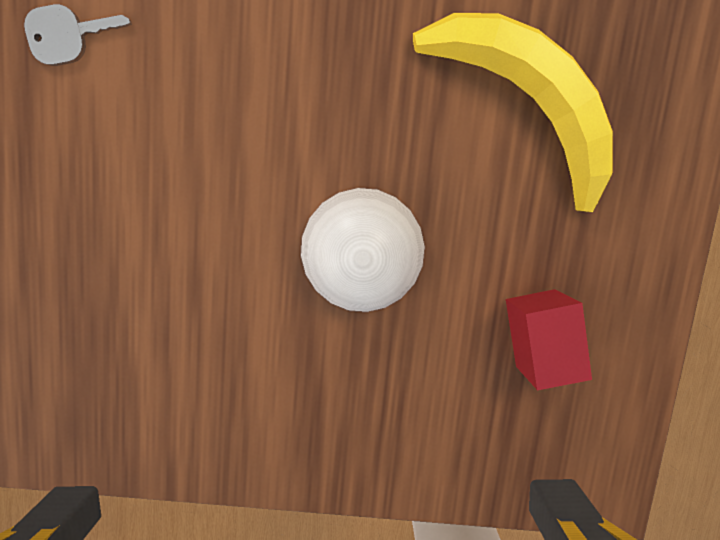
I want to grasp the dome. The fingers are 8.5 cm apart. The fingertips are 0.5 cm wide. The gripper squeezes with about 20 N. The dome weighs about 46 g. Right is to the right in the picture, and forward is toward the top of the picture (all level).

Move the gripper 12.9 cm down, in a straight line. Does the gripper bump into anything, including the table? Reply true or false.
false

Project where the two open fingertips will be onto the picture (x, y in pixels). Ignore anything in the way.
[252, 320] and [429, 317]

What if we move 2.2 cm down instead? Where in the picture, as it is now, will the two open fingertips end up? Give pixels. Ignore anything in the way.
[150, 442] and [496, 436]

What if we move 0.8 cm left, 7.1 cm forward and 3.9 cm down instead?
[129, 152] and [461, 146]
